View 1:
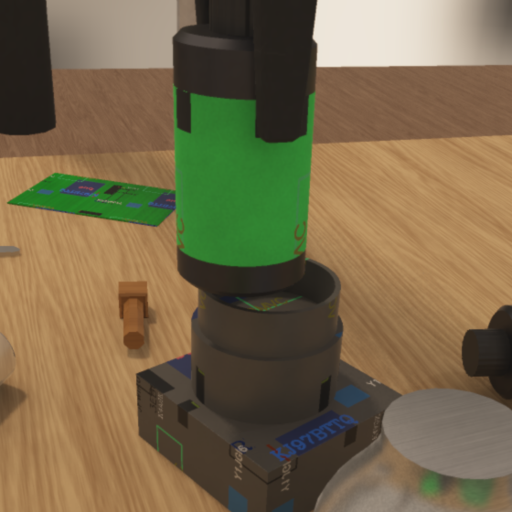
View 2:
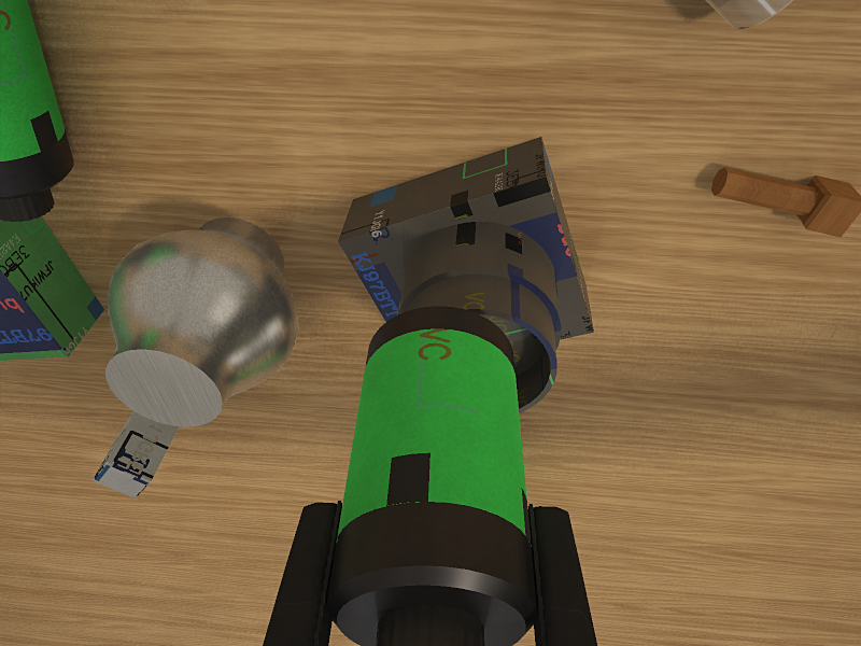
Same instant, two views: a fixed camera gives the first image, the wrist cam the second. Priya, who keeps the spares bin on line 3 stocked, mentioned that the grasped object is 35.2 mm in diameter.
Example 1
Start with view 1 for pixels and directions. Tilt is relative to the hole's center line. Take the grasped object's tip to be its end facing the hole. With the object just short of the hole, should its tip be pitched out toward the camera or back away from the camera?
Back away from the camera
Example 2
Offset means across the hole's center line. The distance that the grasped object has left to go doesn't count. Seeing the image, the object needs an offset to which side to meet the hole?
The right
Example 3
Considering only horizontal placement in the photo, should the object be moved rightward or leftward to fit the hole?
It should be moved rightward.
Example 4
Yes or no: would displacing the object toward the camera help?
No
